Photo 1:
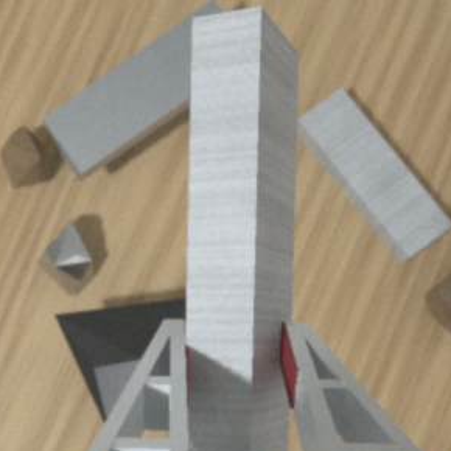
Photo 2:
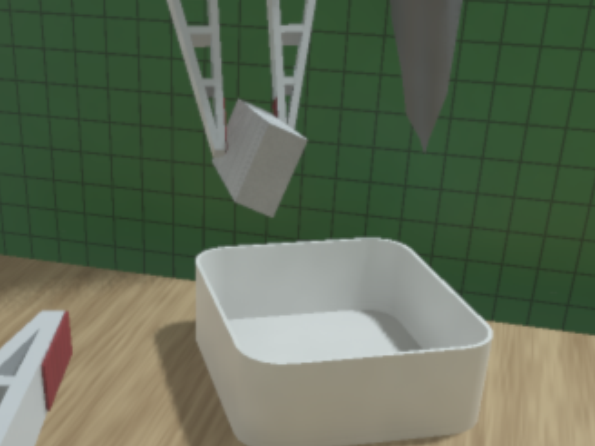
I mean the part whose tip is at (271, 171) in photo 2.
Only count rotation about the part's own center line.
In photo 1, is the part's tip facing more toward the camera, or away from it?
away

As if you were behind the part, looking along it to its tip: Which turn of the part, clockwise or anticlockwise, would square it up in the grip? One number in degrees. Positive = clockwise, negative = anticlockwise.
24.2

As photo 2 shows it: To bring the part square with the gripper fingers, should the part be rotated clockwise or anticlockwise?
anticlockwise

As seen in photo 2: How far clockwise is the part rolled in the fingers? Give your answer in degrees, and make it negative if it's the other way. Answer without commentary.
24.2

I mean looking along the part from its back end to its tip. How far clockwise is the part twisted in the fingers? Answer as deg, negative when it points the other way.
-24.2
